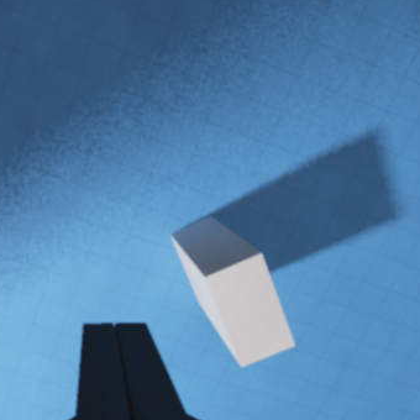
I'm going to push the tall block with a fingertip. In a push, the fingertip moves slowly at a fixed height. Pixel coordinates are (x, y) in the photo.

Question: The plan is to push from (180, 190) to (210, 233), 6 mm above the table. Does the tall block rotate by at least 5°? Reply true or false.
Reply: true
